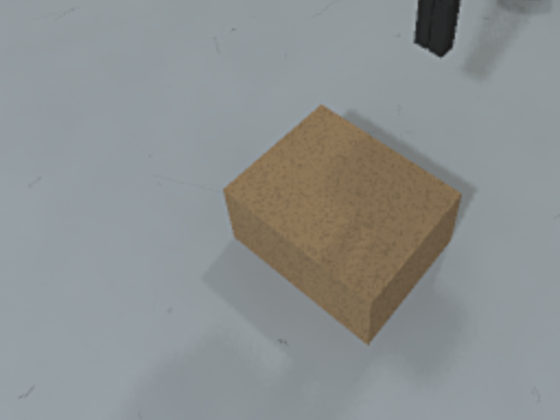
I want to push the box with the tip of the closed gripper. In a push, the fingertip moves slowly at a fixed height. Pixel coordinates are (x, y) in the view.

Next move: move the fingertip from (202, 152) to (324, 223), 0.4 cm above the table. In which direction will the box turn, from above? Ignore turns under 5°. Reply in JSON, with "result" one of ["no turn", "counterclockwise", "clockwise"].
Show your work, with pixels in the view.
In the view, it goes mostly right.
The center of mass is at (343, 216). Projected to the push's height, it's at (343, 233).
The push's line passes through the center of mass.
Pushing right, through the center of mass, slides it with almost no turn.
Answer: {"result": "no turn"}
